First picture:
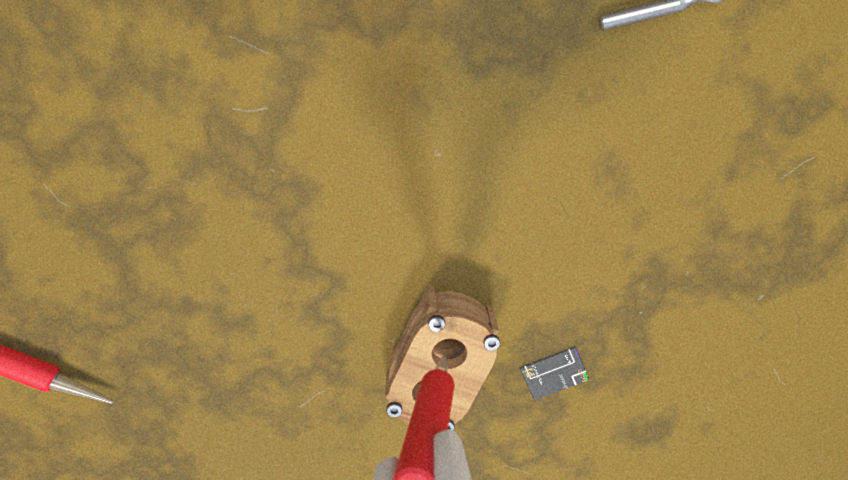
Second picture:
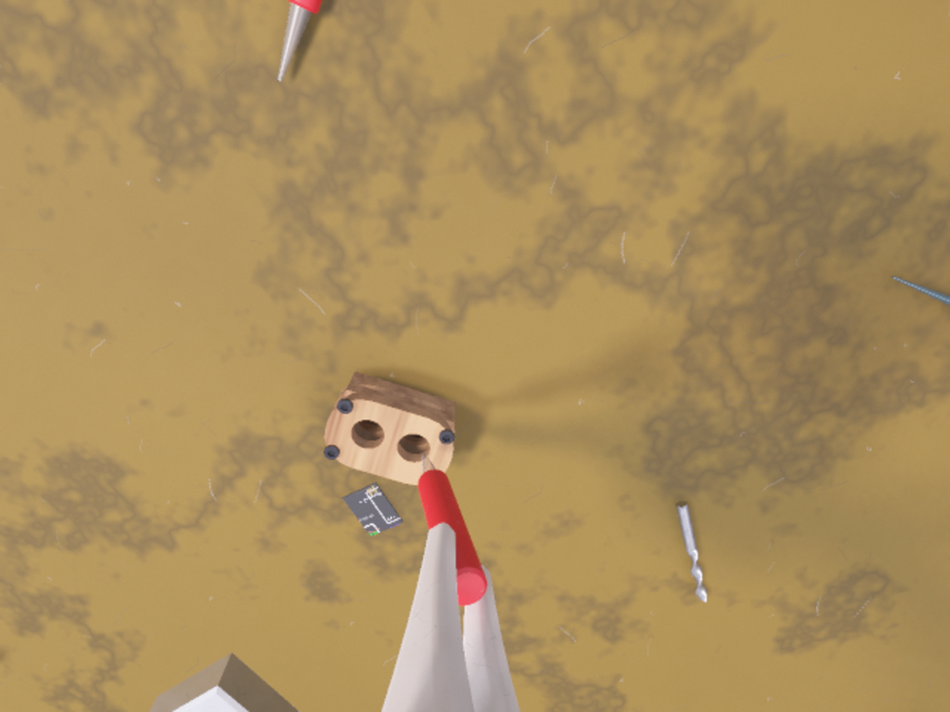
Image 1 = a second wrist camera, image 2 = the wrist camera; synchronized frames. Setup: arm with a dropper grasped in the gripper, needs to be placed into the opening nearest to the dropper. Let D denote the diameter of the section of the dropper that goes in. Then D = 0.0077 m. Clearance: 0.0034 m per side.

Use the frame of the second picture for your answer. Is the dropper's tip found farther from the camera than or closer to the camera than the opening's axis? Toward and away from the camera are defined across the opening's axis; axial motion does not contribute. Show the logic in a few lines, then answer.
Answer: The second picture: leading end at (424, 455), opening at (413, 448)
The first picture: leading end at (444, 356), opening at (449, 353)
Let g be the gap along the axis, d the offset away from the second picture's camera, and s the offset to the right in the second picture
s ≈ 5.0 mm
In the second picture it looks 2.1 mm out along the axis: 0.53 g + 0.85 d - 0.01 s = 2.1
In the first picture it looks -2.1 mm across the axis (right is positive): 0.93 d + 0.36 s = -2.1
Solving: g = 10.8 mm, d = -4.2 mm
So: Closer

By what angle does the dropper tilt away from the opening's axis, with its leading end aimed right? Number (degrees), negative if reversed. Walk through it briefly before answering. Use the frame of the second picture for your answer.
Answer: Leading end at (424, 455)
50 mm back along its center line: (442, 512)
If it were straight, that would be at (411, 535)
The difference has a component of 26.4 px right
At about 2.95 px/mm, that's 26.4 / 2.95 = 8.9 mm
Its back end leans asin(8.9 / 50) = 10° that way, so its leading end points left
So: -10

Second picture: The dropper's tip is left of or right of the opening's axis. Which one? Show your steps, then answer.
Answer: Leading end at (424, 455), opening at (413, 448)
Gap along the axis ≈ 10.8 mm
Pushed straight in, it lands at (426, 441)
Its miss has a component of 11.6 px right
Scale that way ≈ 2.31 px/mm
Offset = 11.6 / 2.31 = 5.0 mm
So: Right

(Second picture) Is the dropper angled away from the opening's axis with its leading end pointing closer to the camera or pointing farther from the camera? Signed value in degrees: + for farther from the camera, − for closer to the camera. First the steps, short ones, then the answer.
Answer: Leading end at (424, 455)
50 mm back along its center line: (442, 512)
If it were straight, that would be at (411, 535)
The difference has a component of 23.3 px closer to the camera
At about 2.39 px/mm, that's 23.3 / 2.39 = 9.7 mm
Its back end leans asin(9.7 / 50) = 11° that way, so its leading end points farther from the camera
So: 11
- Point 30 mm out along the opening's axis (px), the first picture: (455, 400)
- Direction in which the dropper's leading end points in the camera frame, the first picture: [0.11, -0.19, 0.98]
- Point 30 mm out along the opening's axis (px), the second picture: (405, 489)
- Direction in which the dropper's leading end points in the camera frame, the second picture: [-0.19, -0.23, 0.95]
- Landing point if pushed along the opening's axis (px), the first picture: (442, 341)

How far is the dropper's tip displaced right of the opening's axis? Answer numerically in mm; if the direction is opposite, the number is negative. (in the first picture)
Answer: -2.2

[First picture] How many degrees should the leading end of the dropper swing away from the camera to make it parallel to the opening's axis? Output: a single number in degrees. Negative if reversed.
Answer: -14

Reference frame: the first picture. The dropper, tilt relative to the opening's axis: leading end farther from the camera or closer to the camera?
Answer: Farther
